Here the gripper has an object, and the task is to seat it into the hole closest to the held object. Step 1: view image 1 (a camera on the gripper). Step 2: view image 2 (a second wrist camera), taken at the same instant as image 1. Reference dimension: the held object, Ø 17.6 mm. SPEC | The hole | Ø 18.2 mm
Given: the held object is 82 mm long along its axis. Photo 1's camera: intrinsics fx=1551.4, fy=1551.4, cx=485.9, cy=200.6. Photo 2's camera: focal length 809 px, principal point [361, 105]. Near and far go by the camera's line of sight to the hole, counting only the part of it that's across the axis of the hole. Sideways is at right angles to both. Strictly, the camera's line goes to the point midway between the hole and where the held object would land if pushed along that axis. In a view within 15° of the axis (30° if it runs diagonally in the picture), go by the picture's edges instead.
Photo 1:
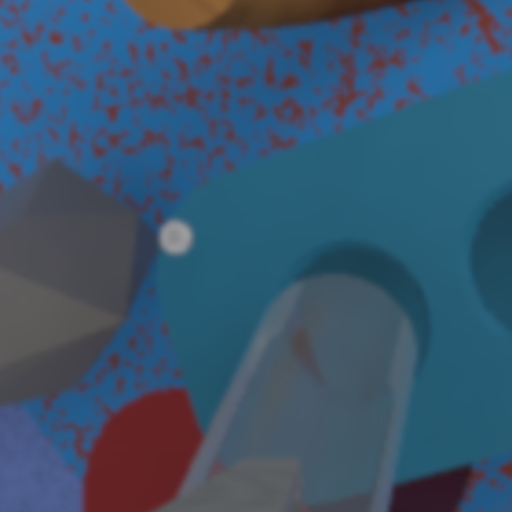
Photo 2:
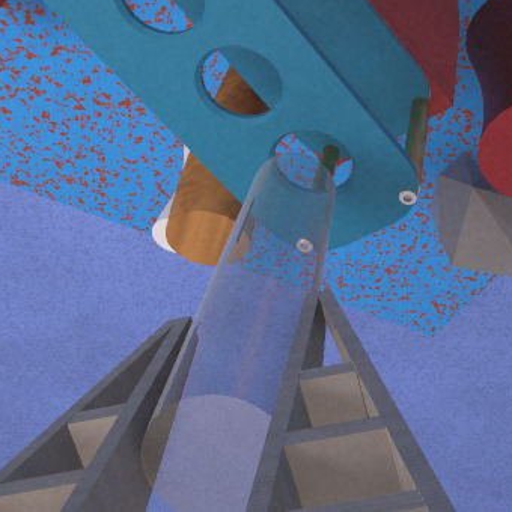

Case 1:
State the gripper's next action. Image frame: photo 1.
Tilt the object's tail end 17° up in the image and 10° away from the camera, pivoting on its tip. Shift the object 1.7 mm up in the image and 3.5 mm away from the camera. Then guide it straight in.
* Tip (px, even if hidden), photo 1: [337, 346]
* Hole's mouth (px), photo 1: [350, 325]
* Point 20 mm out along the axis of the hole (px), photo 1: [278, 355]
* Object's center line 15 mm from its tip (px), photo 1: [319, 401]
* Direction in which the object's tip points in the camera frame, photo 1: [0.03, -0.28, 0.96]
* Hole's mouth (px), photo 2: [312, 165]
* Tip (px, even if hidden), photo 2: [294, 189]
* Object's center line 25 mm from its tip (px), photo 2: [279, 241]
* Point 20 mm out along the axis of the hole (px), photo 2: [293, 225]
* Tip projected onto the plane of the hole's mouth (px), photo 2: [306, 152]
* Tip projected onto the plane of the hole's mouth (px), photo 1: [380, 327]
